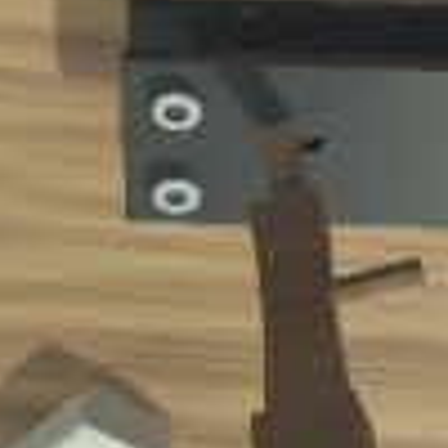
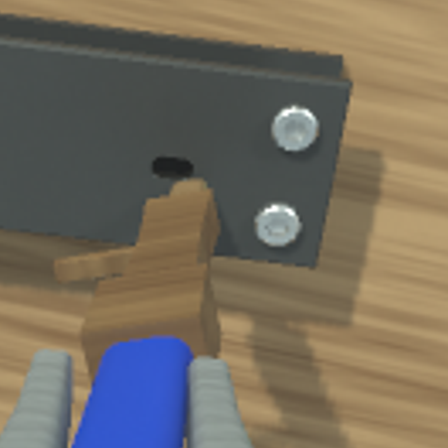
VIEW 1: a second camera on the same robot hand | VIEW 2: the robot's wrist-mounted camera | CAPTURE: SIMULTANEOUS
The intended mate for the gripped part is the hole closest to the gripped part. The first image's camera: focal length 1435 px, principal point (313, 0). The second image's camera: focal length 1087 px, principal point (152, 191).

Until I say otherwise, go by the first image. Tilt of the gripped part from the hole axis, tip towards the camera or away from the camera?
towards
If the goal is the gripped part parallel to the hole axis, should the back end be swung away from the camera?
no
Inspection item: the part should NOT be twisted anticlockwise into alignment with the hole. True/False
True
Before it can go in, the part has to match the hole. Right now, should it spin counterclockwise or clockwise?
clockwise
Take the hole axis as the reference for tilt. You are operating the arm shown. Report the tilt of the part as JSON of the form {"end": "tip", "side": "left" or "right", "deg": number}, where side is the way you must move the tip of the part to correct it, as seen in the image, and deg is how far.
{"end": "tip", "side": "right", "deg": 4}
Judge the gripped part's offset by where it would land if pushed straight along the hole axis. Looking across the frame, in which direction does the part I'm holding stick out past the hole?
To the left.
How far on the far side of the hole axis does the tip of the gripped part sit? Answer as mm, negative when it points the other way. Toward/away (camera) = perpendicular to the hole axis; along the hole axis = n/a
-2
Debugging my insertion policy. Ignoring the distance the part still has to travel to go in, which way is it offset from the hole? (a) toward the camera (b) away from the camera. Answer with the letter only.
a
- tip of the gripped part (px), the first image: (280, 141)
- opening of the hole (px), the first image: (300, 142)
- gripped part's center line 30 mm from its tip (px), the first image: (310, 399)
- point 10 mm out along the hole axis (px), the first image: (303, 212)
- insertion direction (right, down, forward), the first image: [-0.03, -0.60, 0.80]
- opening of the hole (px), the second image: (172, 168)
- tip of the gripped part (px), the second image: (189, 188)
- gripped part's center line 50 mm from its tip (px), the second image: (134, 415)
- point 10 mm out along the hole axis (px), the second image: (169, 206)
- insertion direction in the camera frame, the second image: [0.04, -0.41, 0.91]
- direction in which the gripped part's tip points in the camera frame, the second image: [0.11, -0.31, 0.94]
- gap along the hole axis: 1 mm
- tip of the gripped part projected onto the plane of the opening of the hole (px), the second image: (189, 183)
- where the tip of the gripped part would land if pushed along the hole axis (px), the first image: (280, 131)
